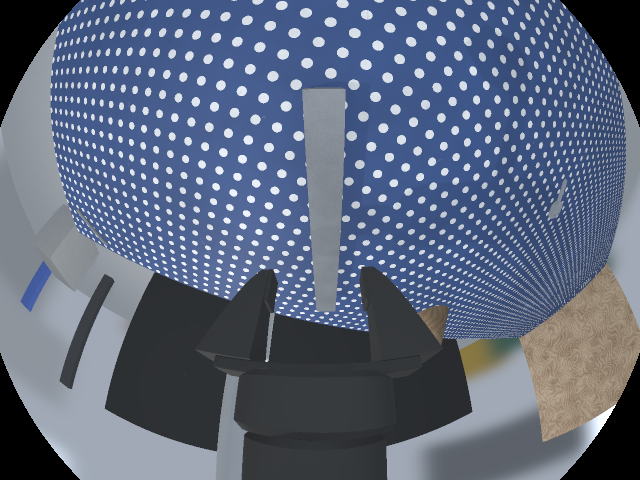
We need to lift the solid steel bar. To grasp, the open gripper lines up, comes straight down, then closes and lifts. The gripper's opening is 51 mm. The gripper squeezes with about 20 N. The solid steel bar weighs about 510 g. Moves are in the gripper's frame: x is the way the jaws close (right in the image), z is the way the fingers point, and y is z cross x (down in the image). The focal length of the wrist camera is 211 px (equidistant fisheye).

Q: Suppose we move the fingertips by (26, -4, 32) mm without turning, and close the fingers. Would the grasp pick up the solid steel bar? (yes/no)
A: no
